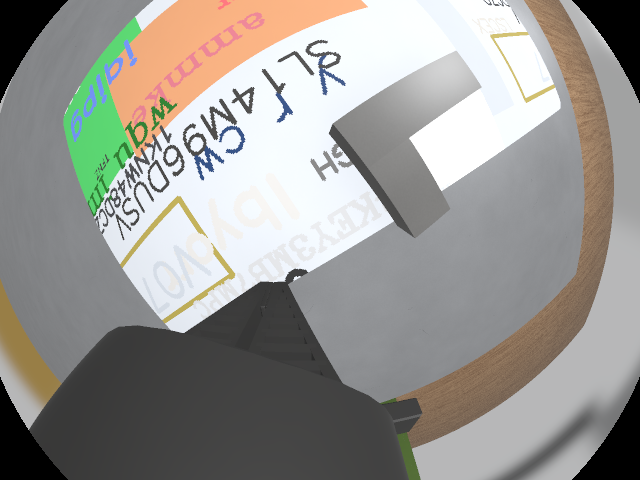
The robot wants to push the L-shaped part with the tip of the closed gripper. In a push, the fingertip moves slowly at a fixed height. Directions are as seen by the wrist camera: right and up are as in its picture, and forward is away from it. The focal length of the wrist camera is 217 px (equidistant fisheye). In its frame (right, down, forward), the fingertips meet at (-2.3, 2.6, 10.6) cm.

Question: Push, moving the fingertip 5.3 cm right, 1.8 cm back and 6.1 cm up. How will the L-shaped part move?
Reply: It slides along with almost no turn.

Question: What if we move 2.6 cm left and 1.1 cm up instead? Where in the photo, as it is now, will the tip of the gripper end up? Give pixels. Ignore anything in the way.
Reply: (227, 267)

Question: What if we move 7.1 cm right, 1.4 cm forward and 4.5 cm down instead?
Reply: (395, 351)

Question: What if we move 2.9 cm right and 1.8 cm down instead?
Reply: (331, 324)

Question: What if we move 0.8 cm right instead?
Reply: (289, 290)

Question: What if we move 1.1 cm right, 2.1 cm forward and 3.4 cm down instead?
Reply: (300, 334)
